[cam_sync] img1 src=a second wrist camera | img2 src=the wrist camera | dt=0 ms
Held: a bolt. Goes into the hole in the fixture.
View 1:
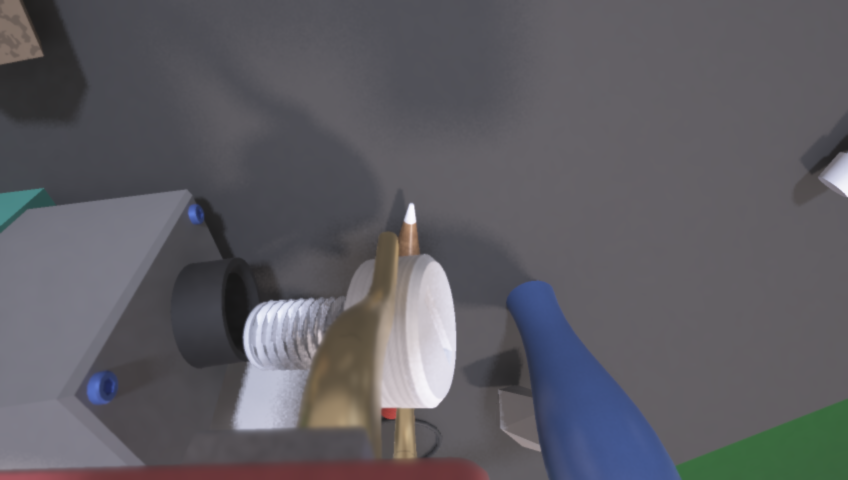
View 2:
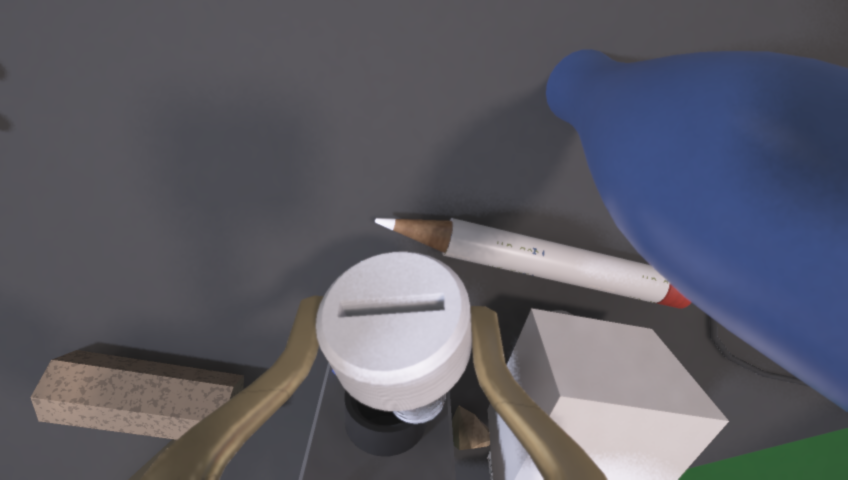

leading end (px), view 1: [265, 335]
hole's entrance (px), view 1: [244, 308]
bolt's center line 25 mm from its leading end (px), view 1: [342, 332]
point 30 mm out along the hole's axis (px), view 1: [351, 293]
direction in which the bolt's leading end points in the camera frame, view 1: [-0.95, 0.10, 0.30]
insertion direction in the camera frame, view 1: [-0.99, 0.13, -0.05]
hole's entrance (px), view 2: [387, 394]
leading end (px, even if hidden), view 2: [417, 394]
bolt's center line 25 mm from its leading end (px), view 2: [406, 359]
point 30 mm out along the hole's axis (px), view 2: [391, 327]
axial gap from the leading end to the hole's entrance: 3.3 mm
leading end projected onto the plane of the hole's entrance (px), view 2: [416, 401]
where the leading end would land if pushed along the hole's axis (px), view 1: [254, 337]

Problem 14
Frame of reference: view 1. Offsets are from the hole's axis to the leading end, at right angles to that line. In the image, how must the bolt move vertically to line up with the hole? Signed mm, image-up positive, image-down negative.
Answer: +8.4 mm

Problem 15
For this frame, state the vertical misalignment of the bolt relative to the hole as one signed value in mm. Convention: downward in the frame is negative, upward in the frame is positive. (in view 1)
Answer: -8.4 mm

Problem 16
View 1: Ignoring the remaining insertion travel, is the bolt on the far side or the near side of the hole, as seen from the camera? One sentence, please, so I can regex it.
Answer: It is on the far side.

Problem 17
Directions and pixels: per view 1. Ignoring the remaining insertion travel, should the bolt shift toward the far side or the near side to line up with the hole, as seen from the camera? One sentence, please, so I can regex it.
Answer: It should shift toward the near side.

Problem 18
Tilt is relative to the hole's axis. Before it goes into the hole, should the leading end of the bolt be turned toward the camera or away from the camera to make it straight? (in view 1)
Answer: toward

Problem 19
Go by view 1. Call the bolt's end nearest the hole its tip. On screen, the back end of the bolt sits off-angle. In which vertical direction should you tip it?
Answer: Up

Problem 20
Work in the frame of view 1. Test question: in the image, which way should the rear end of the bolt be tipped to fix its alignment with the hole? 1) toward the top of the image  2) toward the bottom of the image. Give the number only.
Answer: 1

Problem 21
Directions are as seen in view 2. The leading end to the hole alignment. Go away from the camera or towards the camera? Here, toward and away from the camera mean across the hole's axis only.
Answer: away

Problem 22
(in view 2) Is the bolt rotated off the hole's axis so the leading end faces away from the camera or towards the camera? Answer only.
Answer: away

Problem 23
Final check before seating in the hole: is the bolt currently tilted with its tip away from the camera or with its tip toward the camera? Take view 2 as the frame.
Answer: It is tilted with its tip 17.5° away from the camera.
